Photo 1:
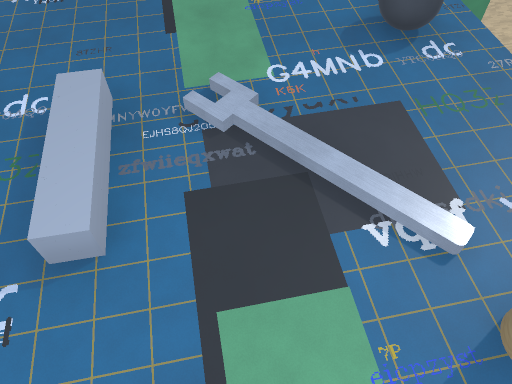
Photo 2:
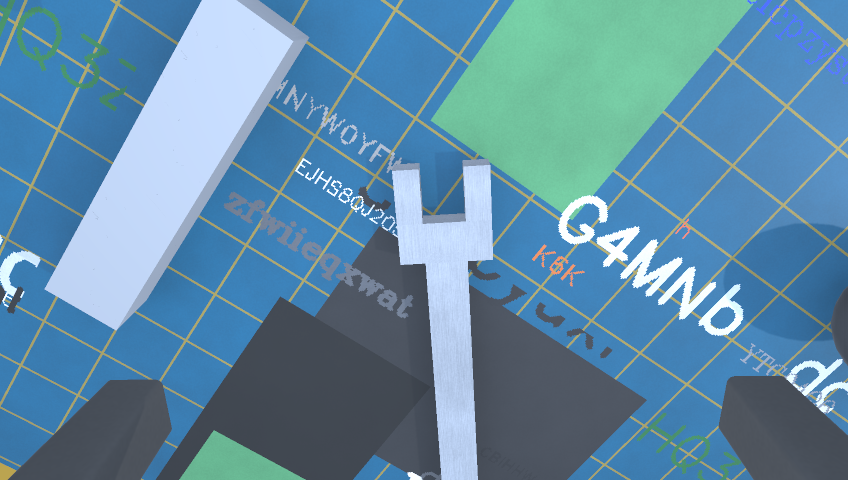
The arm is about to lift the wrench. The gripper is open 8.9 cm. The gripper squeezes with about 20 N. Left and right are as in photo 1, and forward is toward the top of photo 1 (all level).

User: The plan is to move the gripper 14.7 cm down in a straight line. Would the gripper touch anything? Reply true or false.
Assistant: false
